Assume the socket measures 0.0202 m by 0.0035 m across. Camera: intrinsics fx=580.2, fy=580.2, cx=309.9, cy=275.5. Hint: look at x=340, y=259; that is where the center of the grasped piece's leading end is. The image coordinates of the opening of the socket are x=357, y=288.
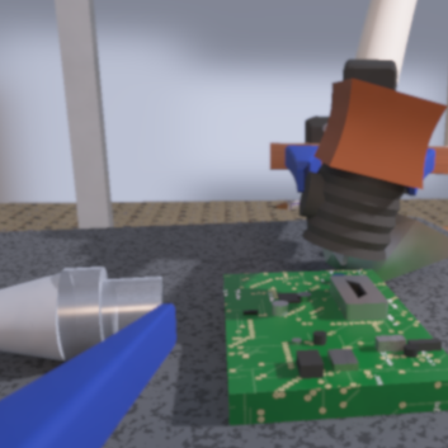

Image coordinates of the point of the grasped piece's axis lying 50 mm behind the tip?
x=375, y=131
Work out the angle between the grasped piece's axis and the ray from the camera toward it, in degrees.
78.3°
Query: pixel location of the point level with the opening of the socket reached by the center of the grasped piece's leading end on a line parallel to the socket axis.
x=339, y=290
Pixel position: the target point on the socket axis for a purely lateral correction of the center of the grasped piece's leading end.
x=358, y=257
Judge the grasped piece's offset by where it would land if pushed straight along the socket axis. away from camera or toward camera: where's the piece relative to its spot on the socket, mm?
toward camera, 3.5 mm
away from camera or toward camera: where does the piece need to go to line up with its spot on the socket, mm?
away from camera, 3.5 mm
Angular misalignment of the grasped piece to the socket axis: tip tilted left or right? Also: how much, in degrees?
left, 13.2°
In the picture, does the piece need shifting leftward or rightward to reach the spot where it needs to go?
It needs shifting rightward.
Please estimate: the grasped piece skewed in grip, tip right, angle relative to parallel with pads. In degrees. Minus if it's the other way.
-13.2
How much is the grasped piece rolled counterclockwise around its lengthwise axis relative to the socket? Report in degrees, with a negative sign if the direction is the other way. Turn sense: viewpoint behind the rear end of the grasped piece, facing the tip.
-1.3
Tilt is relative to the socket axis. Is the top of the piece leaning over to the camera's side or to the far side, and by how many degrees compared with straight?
To the far side, 3.9 degrees.
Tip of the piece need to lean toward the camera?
No
